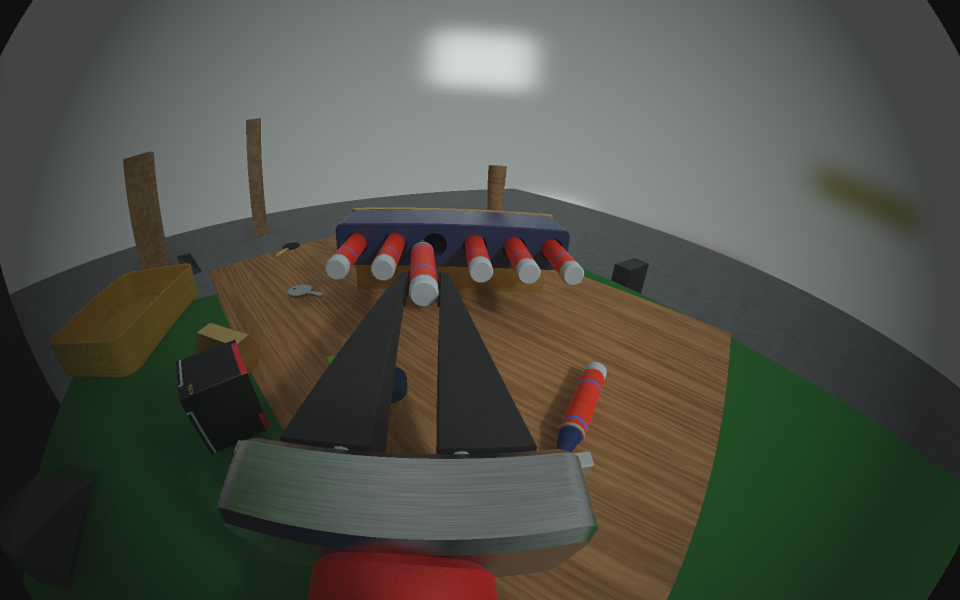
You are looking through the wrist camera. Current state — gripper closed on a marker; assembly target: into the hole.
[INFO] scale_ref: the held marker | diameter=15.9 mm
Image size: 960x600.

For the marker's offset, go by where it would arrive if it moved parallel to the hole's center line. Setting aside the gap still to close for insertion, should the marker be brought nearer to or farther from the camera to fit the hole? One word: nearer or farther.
farther
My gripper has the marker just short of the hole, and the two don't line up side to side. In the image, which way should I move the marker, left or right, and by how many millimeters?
Right, 10.2 mm
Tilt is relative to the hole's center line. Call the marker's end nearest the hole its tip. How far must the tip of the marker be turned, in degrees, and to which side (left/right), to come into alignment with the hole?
5 degrees, right
